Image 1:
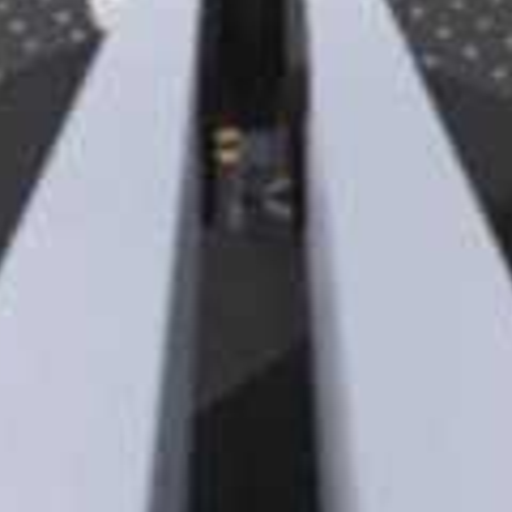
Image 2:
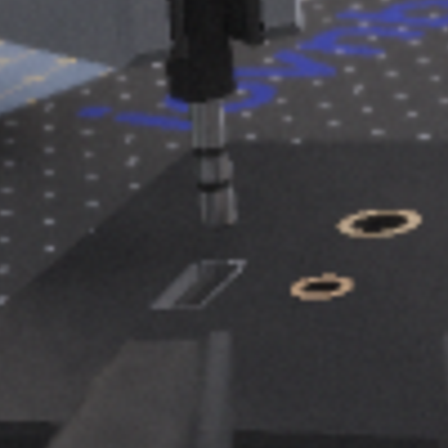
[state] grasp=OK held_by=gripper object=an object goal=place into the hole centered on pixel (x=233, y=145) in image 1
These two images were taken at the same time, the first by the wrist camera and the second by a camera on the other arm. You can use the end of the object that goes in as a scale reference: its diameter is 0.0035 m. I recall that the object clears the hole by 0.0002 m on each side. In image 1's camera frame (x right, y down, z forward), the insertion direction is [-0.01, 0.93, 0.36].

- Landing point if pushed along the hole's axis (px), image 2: (222, 239)
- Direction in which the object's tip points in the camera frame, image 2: [0.11, 0.93, 0.34]
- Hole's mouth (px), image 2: (321, 287)
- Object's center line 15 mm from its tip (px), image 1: (251, 109)
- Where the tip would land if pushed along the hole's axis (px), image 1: (248, 240)
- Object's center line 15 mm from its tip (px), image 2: (201, 82)
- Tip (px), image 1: (248, 228)
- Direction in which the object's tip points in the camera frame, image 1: [-0.02, 0.93, 0.37]
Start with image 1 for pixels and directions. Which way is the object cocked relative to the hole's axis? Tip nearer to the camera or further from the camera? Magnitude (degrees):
0°
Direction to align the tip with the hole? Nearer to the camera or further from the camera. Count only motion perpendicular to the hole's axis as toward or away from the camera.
Further
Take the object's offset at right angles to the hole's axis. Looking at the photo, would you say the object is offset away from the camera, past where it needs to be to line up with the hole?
No
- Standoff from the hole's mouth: 1.5 mm
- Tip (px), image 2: (220, 225)
